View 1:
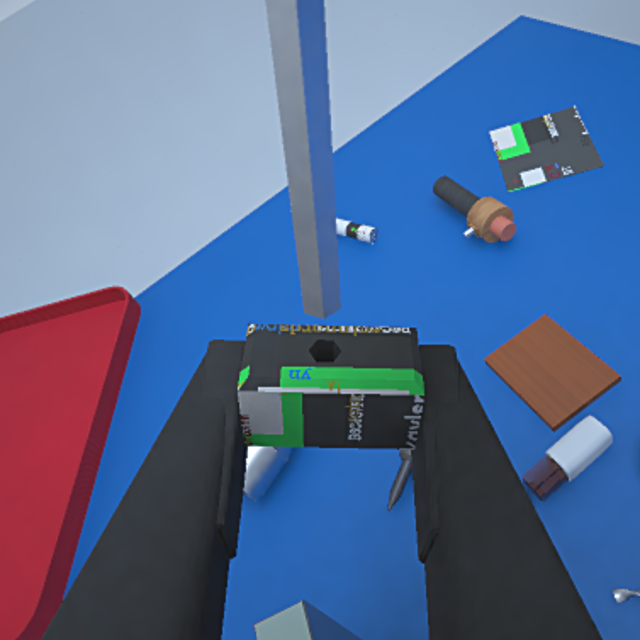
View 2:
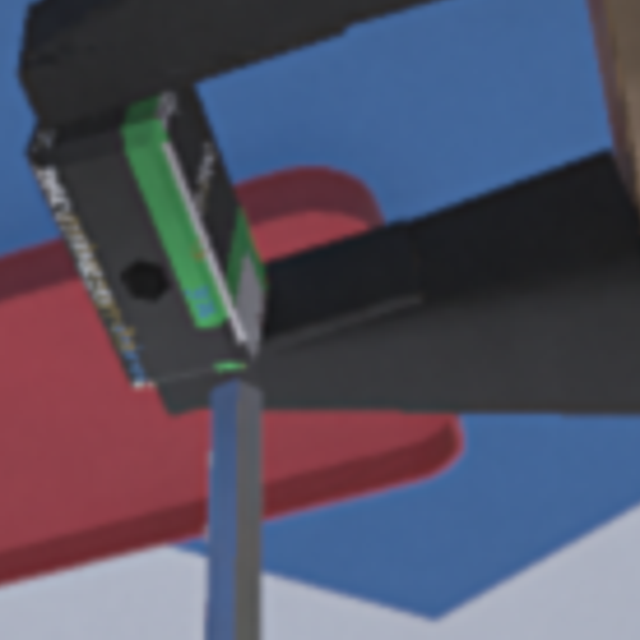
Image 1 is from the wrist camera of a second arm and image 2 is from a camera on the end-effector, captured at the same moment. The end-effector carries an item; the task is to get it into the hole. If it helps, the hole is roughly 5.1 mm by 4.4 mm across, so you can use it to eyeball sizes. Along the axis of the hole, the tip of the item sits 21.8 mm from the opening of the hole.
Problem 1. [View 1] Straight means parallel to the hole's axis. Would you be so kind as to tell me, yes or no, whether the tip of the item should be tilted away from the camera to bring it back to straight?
No
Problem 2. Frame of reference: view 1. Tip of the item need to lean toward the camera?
Yes
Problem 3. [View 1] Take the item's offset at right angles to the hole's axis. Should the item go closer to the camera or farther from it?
Farther
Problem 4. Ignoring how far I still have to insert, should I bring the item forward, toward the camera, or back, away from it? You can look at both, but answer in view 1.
I should bring it back.
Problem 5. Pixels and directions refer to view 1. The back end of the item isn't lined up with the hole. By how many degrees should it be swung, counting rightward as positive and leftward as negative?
+3°
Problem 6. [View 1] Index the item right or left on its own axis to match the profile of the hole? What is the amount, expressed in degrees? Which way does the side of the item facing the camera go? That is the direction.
right, 22°
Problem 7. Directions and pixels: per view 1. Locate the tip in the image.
(321, 304)
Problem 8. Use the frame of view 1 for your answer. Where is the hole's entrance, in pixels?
(325, 350)
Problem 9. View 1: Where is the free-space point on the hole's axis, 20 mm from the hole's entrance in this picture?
(326, 250)
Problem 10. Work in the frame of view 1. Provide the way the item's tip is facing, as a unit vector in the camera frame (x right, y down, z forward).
[0.04, 0.69, 0.72]
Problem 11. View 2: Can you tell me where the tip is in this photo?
(236, 399)
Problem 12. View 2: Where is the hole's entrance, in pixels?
(145, 281)
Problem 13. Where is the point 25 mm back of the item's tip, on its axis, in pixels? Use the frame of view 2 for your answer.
(233, 610)
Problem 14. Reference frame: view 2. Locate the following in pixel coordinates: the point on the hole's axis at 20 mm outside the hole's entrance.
(112, 409)
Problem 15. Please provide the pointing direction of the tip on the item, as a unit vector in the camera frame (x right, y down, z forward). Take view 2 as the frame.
[0.00, -0.76, 0.65]
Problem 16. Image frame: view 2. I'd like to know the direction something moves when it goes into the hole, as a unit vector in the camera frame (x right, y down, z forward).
[0.10, -0.74, 0.67]
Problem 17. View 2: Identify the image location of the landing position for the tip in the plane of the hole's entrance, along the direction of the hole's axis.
(261, 257)
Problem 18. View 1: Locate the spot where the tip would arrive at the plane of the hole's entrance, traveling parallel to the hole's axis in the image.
(321, 415)
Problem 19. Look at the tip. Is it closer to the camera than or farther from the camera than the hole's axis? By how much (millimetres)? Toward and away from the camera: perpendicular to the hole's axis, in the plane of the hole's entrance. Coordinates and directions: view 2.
closer, 6 mm
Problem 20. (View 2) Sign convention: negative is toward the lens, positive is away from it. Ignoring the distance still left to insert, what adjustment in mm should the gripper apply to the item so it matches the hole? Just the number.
6
